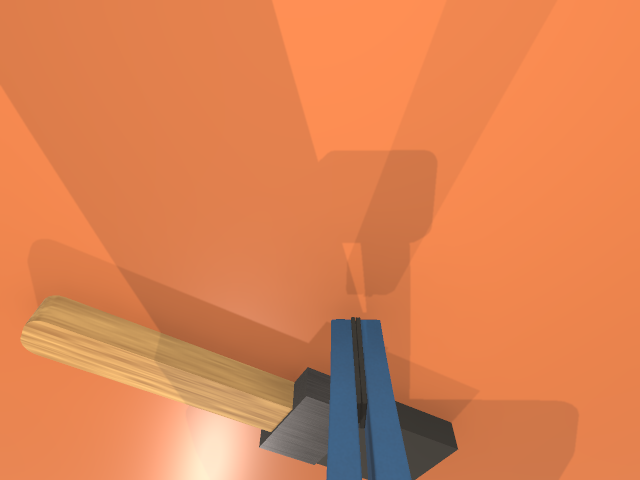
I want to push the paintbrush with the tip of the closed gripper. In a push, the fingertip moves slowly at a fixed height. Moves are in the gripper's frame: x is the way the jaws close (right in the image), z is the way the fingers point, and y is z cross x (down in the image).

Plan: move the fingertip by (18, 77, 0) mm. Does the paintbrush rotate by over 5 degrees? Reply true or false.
true

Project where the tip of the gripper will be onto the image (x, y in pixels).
(388, 454)

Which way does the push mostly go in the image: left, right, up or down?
down

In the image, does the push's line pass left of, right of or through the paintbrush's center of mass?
Right of it
